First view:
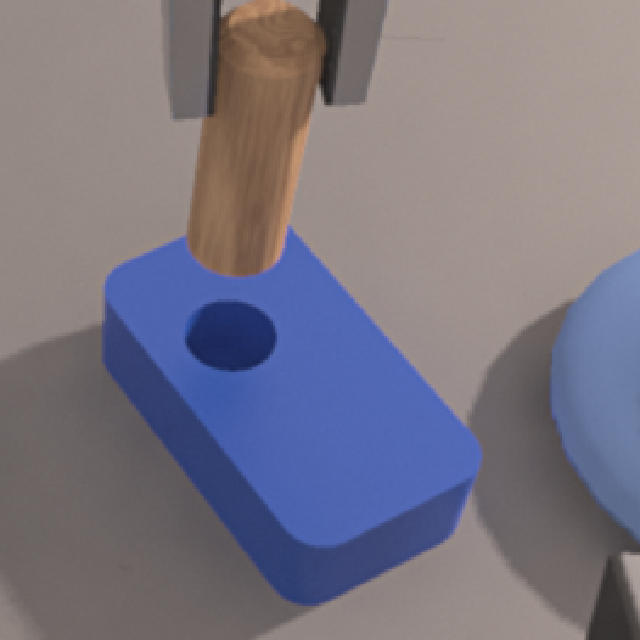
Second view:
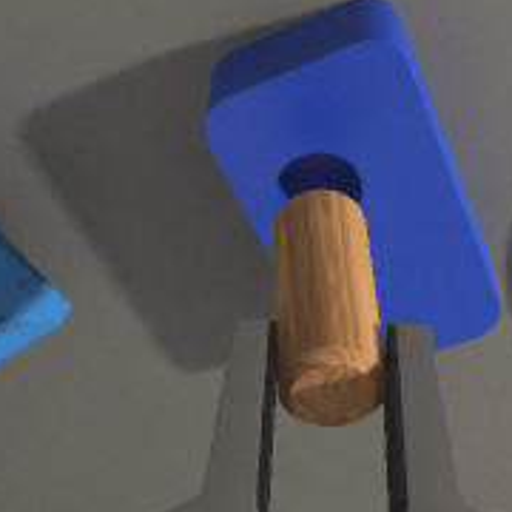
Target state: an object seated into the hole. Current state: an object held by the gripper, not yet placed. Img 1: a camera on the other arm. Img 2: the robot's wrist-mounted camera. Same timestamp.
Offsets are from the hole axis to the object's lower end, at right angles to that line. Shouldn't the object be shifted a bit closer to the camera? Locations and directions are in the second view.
No
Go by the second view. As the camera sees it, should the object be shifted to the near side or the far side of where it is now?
the far side
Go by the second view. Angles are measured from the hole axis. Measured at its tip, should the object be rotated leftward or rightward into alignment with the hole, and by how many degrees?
Rightward, 2°
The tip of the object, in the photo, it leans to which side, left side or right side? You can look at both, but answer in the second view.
left
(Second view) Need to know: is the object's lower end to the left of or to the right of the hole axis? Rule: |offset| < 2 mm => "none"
none
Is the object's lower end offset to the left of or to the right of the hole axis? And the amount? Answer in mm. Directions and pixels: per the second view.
Left, 0.2 mm
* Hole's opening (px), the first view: [230, 335]
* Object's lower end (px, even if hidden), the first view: [233, 248]
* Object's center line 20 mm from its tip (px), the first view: [248, 163]
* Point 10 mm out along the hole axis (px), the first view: [235, 298]
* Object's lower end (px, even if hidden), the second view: [318, 223]
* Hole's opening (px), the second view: [318, 191]
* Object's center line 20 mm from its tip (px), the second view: [324, 289]
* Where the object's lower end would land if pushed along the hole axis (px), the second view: [317, 172]
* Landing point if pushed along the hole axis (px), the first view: [224, 317]
